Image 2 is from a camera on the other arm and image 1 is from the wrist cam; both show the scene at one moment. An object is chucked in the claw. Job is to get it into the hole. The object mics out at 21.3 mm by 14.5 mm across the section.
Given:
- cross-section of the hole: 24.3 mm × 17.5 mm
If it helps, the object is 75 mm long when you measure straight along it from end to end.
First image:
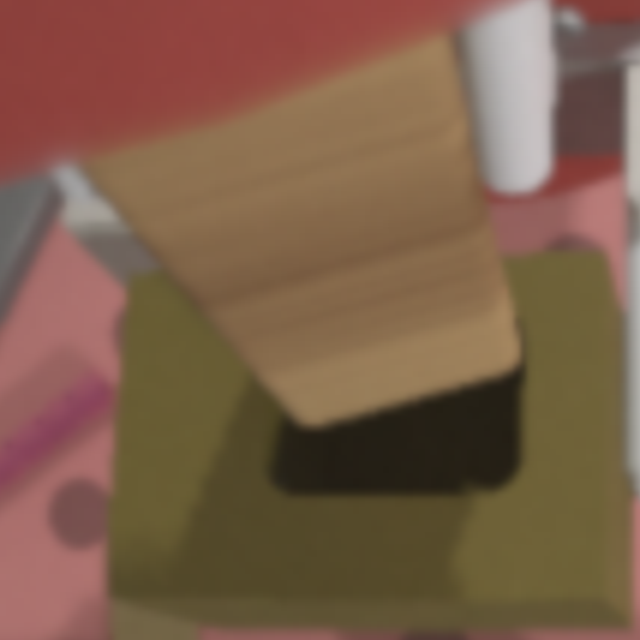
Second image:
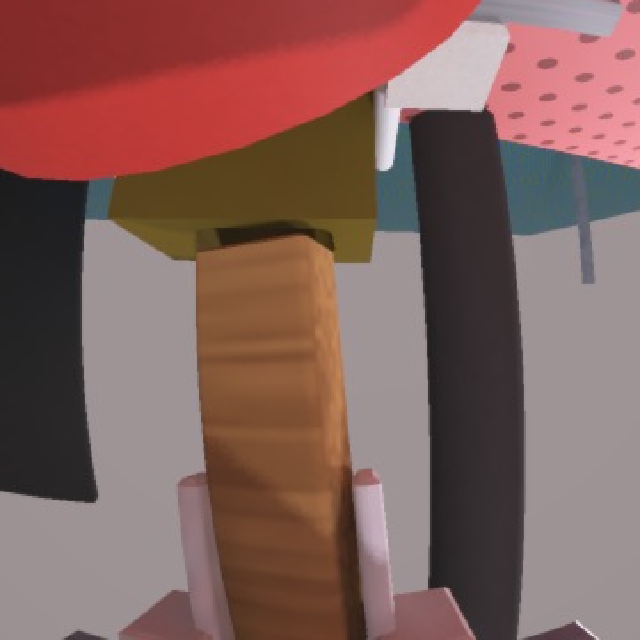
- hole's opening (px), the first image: (392, 401)
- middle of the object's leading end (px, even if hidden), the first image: (391, 324)
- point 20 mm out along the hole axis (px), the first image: (331, 336)
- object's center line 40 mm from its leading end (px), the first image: (297, 135)
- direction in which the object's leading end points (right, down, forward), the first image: [-0.01, 0.28, 0.96]
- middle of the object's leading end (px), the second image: (264, 251)
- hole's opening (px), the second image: (269, 241)
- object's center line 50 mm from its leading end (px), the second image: (287, 536)
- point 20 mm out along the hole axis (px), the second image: (265, 348)
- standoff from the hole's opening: 0.0034 m
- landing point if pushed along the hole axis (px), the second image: (266, 232)
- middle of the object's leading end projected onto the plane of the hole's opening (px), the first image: (400, 335)
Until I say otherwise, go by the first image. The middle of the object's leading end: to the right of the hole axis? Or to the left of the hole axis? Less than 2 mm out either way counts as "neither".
neither
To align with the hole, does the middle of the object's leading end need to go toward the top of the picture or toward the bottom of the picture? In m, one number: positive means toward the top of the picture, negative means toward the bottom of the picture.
-0.0061
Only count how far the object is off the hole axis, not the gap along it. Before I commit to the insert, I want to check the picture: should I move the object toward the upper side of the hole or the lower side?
Move it toward the lower side in the picture.
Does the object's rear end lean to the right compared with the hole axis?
yes
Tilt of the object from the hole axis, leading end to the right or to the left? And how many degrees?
left, 5 degrees
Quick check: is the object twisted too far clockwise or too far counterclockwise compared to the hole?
counterclockwise
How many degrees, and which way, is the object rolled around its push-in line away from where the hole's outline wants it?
16° counterclockwise.
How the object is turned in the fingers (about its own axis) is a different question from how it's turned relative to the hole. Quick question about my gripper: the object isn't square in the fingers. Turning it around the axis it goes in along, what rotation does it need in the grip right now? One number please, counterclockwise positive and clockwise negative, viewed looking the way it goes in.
-16°
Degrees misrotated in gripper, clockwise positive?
-16°
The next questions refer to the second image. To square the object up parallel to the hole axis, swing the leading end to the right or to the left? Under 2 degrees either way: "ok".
right
